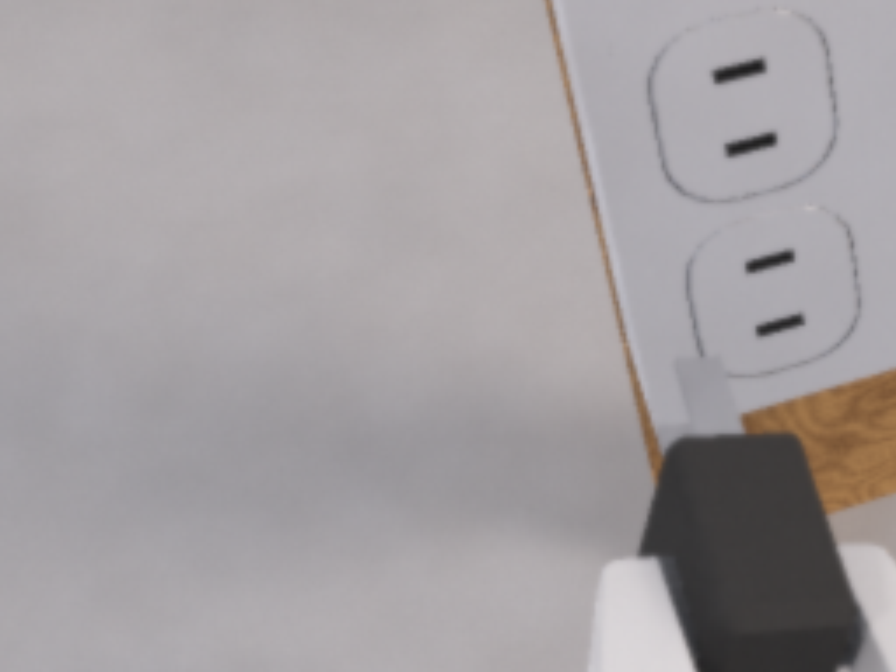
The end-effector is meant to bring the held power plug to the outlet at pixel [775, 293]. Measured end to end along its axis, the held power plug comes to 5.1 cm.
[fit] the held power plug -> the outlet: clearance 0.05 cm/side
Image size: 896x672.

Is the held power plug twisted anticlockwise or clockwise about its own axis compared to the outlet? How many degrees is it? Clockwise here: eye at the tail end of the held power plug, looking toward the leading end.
19° clockwise
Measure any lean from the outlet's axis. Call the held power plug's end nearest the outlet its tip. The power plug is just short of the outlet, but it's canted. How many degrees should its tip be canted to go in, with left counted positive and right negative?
+2°
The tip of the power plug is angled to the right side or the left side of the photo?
It is angled to the right side.
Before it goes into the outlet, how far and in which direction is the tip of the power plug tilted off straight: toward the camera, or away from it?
2° toward the camera
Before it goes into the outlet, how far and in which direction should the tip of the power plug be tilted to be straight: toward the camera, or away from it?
2° away from the camera
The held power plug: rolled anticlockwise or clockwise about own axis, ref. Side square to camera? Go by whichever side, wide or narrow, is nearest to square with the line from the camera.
clockwise
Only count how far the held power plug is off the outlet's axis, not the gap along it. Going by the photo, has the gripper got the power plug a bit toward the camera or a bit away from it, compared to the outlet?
A bit toward the camera, 2.9 mm.
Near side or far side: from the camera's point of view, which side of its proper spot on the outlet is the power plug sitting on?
Near side
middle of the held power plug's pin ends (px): (687, 392)
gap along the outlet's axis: 15.7 mm
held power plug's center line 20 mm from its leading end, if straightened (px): (721, 494)
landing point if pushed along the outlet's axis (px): (663, 320)
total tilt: 2°
